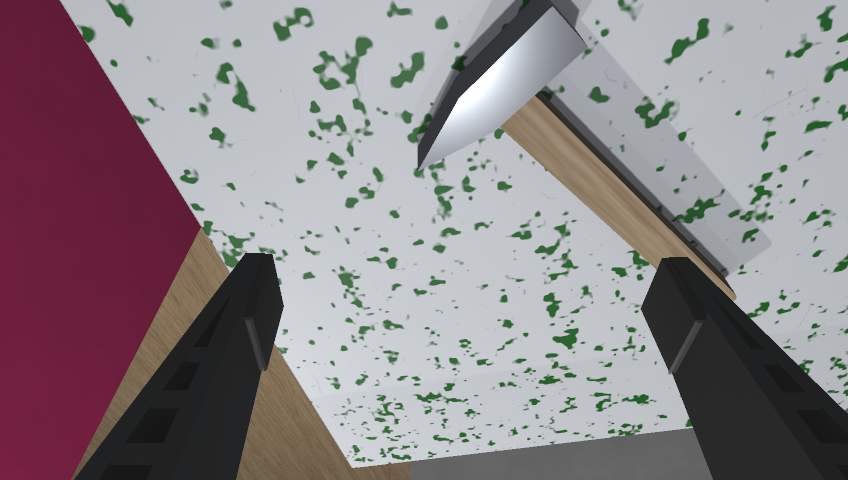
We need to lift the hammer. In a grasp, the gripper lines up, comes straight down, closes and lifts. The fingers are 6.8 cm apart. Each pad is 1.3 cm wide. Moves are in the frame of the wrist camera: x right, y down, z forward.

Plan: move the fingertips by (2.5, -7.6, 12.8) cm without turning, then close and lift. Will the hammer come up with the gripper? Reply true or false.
true
